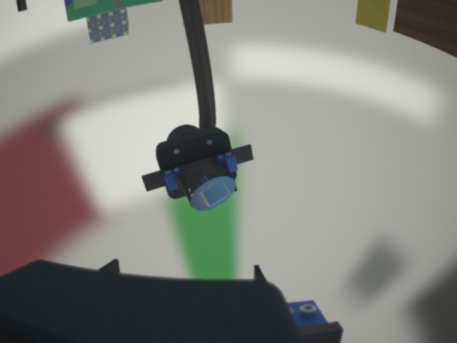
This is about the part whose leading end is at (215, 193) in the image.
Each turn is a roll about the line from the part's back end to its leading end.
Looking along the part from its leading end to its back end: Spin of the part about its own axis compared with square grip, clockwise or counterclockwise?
Counterclockwise
